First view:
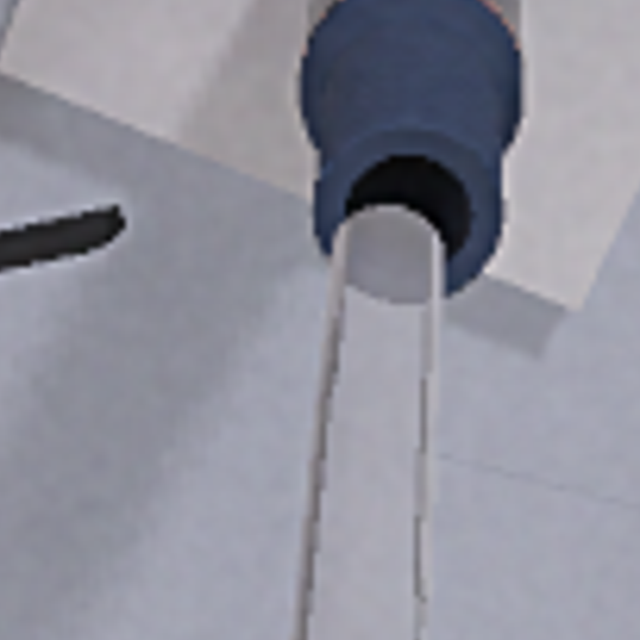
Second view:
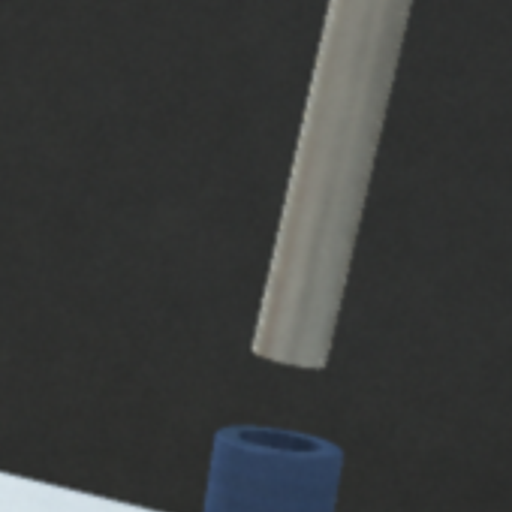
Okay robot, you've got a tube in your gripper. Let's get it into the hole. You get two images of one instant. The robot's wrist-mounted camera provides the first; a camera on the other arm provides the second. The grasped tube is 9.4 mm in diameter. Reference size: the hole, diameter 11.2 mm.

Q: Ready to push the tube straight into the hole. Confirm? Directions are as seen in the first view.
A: No. Tilt the tube's back end 4 degrees nearer to the camera, pivoting on its tip. Shift the tube 1.7 mm to the right. Then slide it straight in.

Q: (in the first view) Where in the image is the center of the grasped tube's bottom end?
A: x=387, y=257

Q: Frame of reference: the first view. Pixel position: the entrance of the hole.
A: x=408, y=216

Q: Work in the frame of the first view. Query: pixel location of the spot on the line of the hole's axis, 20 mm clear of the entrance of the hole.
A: x=405, y=297

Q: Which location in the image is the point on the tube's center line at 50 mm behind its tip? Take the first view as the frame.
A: x=366, y=546

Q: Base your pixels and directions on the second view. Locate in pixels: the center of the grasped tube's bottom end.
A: x=288, y=358

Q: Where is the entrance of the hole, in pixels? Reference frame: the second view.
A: x=279, y=440

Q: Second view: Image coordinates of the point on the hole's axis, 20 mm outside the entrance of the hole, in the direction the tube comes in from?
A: x=303, y=290

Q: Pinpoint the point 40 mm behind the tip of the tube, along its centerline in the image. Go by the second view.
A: x=361, y=42

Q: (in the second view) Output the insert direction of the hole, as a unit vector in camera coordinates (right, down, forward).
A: [-0.13, 0.98, 0.18]

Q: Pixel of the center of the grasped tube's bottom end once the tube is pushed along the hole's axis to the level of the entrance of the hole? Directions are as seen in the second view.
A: x=275, y=442

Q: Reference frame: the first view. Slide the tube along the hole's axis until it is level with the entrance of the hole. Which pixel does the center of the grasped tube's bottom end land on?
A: x=389, y=212
